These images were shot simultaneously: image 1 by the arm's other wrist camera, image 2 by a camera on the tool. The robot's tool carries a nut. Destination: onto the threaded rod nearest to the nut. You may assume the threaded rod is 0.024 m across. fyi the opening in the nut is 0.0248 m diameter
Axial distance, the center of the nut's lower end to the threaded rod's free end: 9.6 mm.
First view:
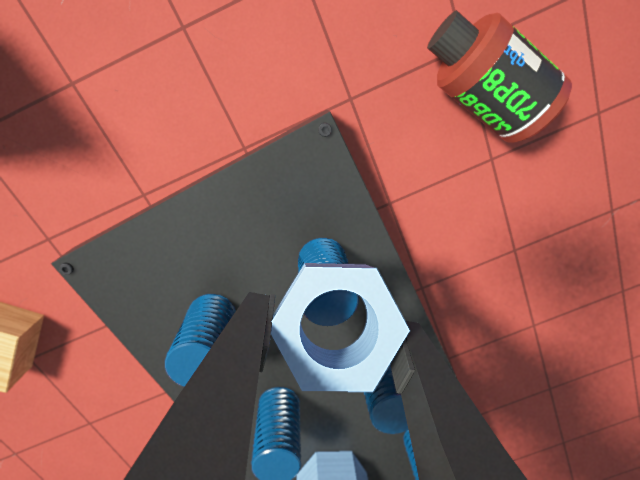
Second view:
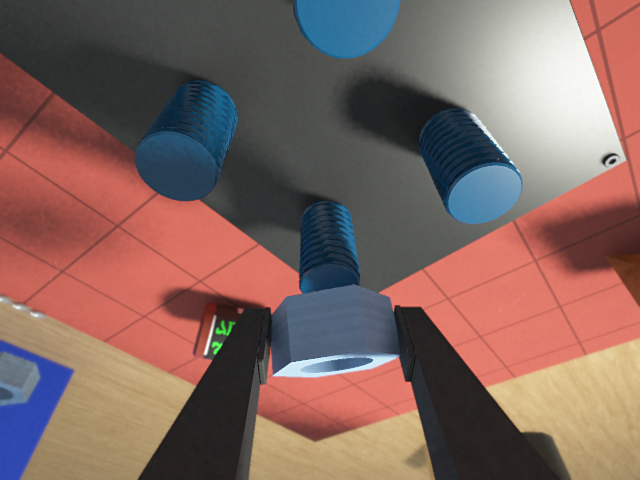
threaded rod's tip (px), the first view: [329, 302]
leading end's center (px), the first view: [333, 316]
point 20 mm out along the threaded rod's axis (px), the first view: [334, 332]
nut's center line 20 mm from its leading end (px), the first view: [339, 329]
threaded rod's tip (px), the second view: [329, 286]
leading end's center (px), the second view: [328, 307]
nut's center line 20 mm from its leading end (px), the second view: [336, 364]
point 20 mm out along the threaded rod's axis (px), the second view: [332, 331]
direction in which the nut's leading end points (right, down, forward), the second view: [-0.12, -0.88, 0.46]
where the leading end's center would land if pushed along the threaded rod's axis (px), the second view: [327, 286]
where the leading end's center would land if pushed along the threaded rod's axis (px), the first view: [331, 302]

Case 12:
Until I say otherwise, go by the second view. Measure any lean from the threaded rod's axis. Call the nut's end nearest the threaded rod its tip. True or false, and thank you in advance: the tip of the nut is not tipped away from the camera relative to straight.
True

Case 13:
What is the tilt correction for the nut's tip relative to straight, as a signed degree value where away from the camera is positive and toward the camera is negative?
+21°

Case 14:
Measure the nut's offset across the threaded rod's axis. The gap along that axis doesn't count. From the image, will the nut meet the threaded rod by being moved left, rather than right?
No

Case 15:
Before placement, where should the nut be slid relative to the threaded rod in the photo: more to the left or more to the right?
It should be slid more to the right.

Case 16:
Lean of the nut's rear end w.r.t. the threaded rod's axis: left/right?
right
